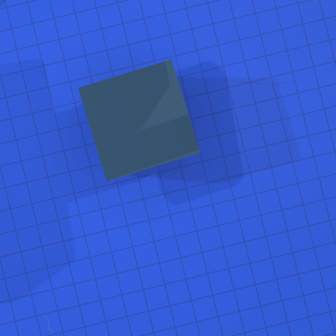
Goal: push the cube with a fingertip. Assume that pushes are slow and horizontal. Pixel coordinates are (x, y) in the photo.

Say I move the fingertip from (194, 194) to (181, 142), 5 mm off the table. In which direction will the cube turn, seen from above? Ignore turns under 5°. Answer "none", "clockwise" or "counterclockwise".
counterclockwise

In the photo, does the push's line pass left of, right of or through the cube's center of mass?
Right of it
